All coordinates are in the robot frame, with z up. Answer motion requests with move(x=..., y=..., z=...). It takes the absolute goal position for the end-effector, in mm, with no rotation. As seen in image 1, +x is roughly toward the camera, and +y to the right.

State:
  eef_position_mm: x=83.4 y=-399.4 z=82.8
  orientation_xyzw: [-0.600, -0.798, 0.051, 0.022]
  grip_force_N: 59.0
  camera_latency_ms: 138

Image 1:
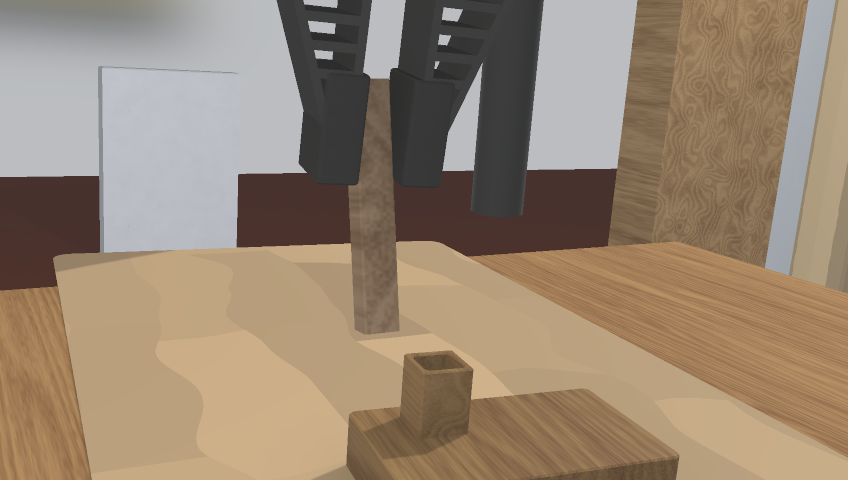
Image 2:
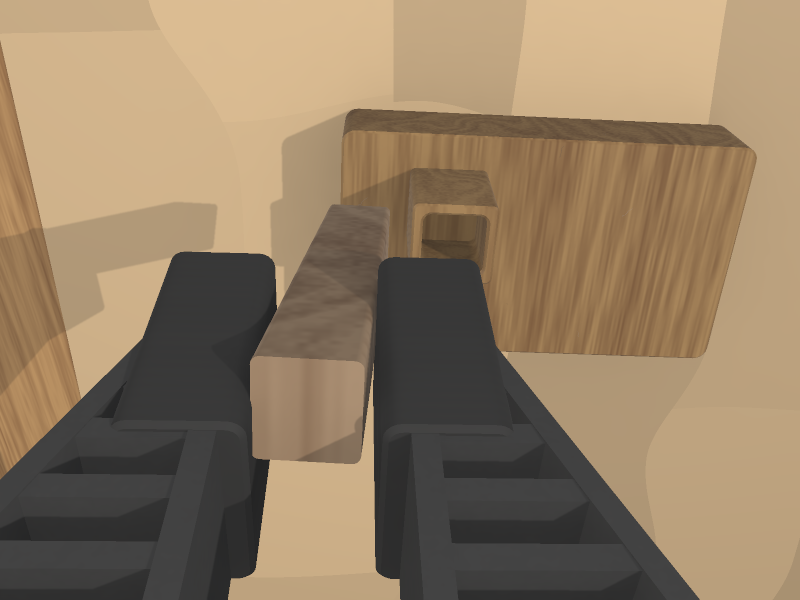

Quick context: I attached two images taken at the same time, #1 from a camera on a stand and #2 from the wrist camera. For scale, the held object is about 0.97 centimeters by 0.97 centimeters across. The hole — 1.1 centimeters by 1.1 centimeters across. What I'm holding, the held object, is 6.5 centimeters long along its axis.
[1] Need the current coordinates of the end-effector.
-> x=83.4 y=-399.4 z=82.8

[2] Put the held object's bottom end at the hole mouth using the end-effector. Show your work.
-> Now at x=83.4 y=-399.4 z=82.8
Move by x=0.1 y=17.0 z=-8.1
x: 83.4 + 0.1 = 83.5
y: -399.4 + 17.0 = -382.4
z: 82.8 - 8.1 = 74.7
So: move(x=83.5, y=-382.4, z=74.7)
